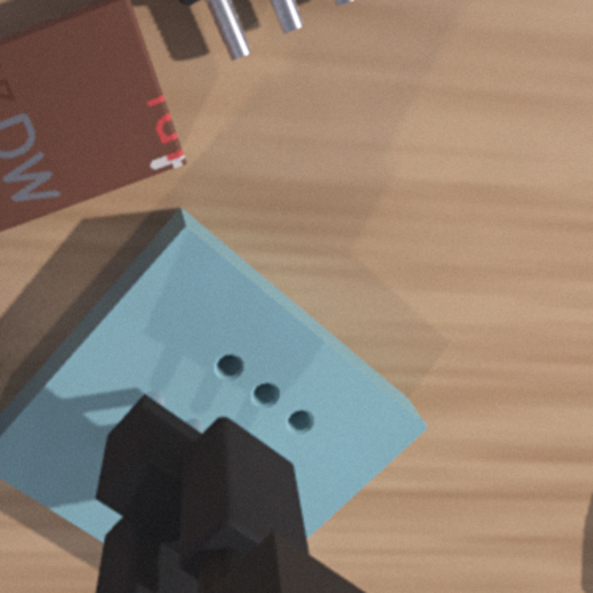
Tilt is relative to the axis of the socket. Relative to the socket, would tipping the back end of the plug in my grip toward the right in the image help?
Yes

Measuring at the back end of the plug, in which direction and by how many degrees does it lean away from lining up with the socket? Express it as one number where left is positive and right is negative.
+6°

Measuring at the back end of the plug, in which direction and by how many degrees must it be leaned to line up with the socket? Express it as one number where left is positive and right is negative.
-6°

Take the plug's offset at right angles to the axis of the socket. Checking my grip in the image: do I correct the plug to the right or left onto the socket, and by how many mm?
Right, 12.4 mm

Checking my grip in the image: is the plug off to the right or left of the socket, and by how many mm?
Left, 12.4 mm

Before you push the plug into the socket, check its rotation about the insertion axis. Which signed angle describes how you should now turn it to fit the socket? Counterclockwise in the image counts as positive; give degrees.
-3°

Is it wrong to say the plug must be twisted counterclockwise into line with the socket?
Yes

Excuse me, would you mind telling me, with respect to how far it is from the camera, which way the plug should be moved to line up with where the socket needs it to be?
Nearer the camera
